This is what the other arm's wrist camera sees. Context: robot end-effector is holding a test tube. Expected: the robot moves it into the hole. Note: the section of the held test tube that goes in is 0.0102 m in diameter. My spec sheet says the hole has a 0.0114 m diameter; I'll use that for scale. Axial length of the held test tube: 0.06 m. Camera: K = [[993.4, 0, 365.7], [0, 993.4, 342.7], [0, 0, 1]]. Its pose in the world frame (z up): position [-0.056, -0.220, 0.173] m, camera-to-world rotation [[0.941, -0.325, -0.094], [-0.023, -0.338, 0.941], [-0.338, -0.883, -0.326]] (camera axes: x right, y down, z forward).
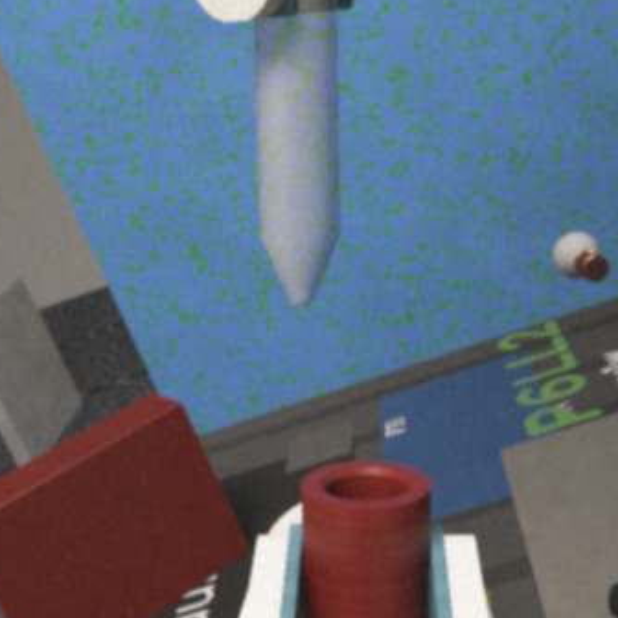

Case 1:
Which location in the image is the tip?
(301, 304)
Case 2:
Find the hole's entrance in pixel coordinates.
(366, 483)
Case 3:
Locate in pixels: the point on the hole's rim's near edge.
(367, 498)
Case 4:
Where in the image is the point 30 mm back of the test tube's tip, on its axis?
(296, 64)
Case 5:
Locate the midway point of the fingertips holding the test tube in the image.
(288, 15)
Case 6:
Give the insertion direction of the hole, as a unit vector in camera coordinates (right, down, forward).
[0.00, 0.97, 0.23]
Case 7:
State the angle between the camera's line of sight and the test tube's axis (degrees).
83°
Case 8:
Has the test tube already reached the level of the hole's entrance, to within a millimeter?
No
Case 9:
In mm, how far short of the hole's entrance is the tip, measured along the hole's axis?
27 mm
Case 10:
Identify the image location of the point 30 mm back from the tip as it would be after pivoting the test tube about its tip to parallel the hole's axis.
(298, 63)
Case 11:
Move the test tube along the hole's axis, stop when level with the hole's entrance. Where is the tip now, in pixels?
(304, 498)
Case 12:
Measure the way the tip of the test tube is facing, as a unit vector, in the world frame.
[-0.33, -0.18, -0.93]
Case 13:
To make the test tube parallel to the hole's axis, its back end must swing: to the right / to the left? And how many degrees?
0°
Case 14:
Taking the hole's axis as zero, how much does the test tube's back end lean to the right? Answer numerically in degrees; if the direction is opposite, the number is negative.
0
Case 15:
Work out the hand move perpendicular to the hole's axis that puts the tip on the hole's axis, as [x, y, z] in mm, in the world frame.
[7.8, 5.3, -3.5]
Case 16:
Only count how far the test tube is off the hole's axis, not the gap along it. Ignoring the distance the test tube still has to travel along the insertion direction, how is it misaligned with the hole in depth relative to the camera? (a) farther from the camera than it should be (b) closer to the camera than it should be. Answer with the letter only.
b
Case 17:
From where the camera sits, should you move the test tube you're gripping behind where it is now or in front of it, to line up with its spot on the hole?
Behind
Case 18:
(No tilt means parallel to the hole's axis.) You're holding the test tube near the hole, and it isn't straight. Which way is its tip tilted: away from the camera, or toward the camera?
toward
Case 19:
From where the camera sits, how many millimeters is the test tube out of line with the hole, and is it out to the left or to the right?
9 mm, to the left
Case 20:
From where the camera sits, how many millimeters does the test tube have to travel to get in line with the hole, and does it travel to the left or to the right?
9 mm, to the right
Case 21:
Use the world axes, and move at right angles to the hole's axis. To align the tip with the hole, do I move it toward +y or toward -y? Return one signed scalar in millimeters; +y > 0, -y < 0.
5
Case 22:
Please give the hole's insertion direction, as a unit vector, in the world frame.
[-0.34, -0.11, -0.93]
